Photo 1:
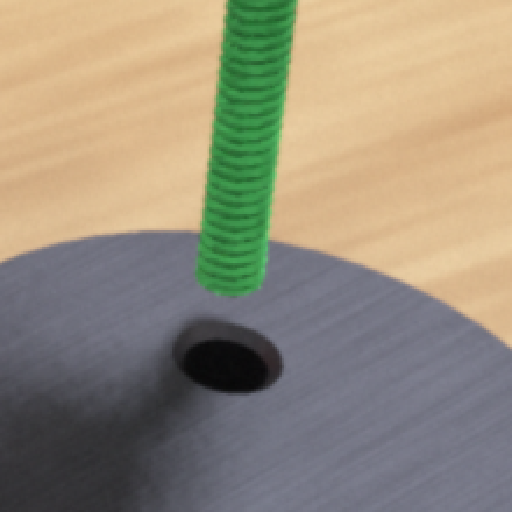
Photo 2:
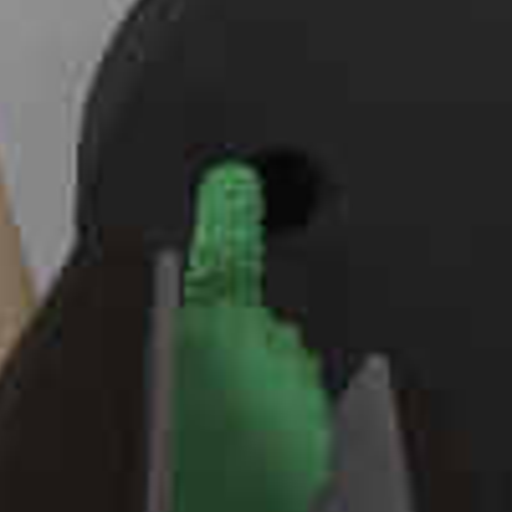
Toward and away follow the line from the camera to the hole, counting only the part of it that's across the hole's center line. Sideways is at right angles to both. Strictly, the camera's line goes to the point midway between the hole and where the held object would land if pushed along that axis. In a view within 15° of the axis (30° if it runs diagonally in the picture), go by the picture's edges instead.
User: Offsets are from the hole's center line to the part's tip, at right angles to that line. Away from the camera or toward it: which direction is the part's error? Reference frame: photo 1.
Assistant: Away from the camera.

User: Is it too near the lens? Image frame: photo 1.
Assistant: No

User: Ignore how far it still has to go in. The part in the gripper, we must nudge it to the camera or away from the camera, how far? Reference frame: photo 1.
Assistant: To the camera, 5 mm.

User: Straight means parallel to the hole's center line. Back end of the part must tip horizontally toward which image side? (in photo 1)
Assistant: Right

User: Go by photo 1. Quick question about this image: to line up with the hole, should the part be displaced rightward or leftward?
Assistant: It should be displaced rightward.

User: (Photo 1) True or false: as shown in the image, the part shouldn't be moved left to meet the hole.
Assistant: True

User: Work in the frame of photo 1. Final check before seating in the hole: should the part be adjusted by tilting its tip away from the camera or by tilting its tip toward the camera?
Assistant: It should be adjusted by tilting its tip 5° away from the camera.

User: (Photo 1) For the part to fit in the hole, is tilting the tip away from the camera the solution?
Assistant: Yes

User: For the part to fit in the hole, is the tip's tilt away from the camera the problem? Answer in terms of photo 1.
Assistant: No
